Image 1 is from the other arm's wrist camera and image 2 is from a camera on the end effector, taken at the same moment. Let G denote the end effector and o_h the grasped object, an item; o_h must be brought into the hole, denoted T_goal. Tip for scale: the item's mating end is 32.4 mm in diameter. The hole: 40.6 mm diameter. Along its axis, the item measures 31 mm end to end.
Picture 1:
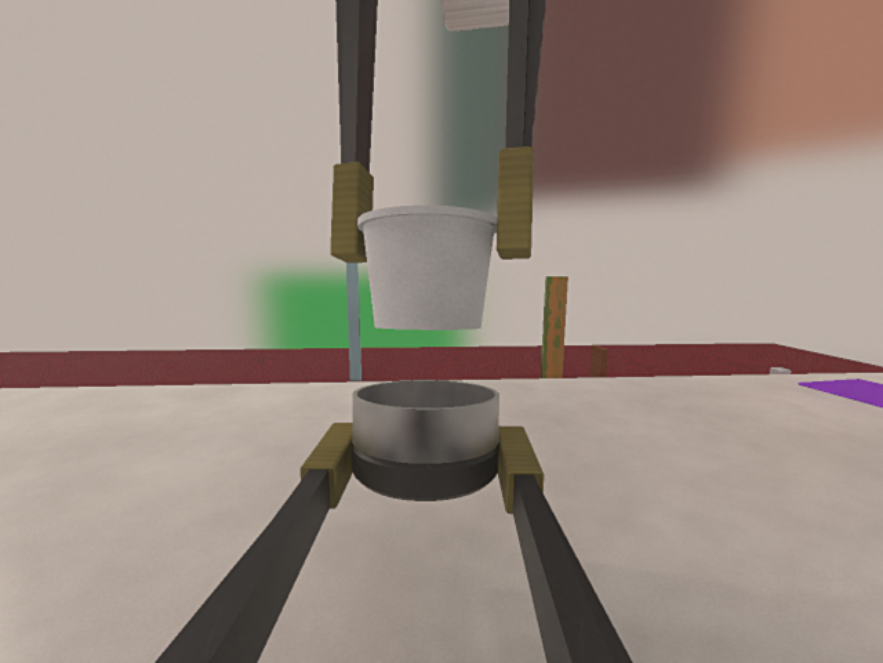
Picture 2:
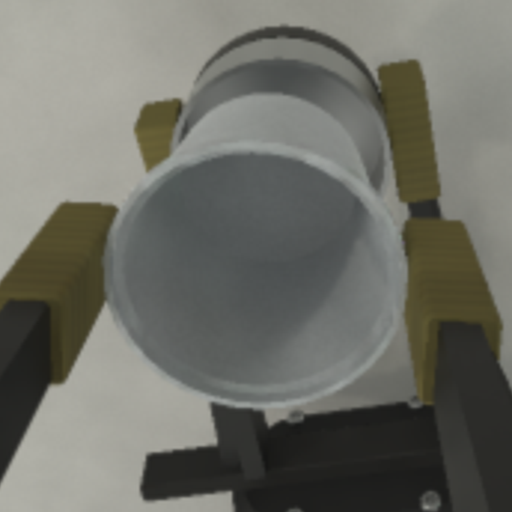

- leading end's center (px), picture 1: (428, 327)
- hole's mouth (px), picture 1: (426, 392)
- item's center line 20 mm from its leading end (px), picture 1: (428, 261)
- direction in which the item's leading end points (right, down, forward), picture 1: [-0.01, 1.00, 0.07]
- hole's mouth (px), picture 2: (280, 163)
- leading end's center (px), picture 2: (269, 181)
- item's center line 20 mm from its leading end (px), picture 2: (260, 240)
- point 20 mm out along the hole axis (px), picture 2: (274, 212)
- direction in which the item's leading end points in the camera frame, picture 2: [0.03, -0.31, 0.95]
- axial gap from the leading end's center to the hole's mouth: 19 mm
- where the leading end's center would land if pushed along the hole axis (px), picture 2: (275, 137)
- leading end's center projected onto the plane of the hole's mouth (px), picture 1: (427, 388)

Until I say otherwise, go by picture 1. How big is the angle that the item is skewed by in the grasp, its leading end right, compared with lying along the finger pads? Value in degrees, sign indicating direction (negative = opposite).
0

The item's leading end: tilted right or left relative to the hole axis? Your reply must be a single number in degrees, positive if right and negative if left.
0

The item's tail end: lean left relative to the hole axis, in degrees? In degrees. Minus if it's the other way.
0

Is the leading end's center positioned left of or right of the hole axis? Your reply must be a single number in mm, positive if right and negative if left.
0

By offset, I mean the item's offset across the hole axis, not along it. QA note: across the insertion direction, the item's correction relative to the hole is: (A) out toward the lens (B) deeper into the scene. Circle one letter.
A

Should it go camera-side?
Yes.
